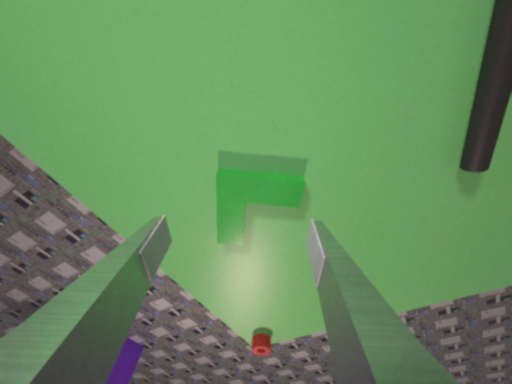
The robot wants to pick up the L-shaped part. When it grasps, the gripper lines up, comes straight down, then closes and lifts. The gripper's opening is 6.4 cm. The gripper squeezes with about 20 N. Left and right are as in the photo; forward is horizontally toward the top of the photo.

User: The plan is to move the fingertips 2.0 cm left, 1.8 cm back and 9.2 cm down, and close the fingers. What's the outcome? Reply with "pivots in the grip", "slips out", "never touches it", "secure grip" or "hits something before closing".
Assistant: hits something before closing
